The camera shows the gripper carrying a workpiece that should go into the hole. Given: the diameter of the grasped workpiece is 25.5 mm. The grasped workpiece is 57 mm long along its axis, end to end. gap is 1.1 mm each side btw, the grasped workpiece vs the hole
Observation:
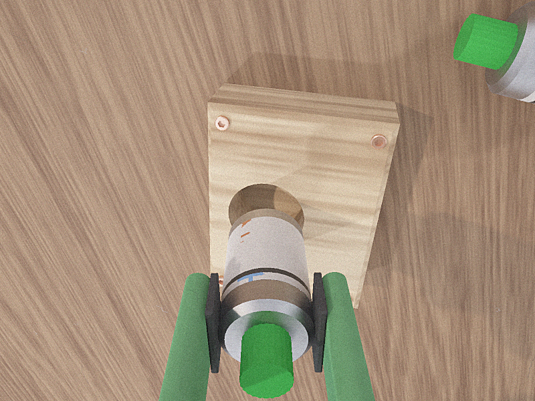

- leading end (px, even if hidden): (265, 236)
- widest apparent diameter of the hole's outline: 77 px
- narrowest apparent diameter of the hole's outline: 63 px
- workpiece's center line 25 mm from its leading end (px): (266, 286)

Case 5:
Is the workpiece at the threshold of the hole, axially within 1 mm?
no
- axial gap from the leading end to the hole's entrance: 8.7 mm
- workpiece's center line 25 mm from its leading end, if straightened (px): (251, 285)
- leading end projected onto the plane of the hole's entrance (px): (270, 222)

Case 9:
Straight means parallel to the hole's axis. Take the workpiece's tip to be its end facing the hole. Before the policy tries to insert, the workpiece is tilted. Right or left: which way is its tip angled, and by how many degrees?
Left, 10 degrees

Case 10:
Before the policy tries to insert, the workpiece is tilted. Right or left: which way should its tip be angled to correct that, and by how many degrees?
Right, 10 degrees

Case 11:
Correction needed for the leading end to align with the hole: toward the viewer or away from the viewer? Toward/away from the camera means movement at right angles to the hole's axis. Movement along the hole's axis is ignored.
toward

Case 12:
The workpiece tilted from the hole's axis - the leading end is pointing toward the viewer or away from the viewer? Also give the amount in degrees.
3° away

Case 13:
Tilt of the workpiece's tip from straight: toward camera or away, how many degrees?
Away, 3°

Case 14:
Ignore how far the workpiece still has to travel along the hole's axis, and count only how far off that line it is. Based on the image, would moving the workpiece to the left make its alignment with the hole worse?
No

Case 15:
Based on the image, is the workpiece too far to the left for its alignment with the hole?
No
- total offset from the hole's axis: 2.6 mm
